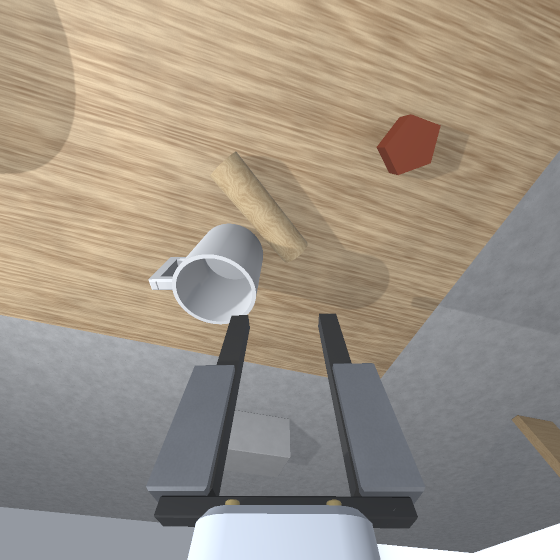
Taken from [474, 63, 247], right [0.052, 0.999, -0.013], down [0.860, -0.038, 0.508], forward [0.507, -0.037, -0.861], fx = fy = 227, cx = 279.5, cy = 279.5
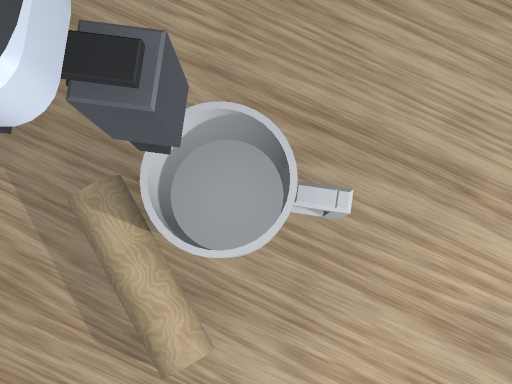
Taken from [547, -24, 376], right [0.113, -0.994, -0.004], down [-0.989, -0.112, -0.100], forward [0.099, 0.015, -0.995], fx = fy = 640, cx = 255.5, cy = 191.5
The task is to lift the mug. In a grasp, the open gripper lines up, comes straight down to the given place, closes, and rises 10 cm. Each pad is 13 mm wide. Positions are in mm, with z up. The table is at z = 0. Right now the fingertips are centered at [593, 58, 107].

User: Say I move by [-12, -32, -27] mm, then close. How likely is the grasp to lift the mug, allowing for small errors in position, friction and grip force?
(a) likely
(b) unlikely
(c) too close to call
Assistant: c
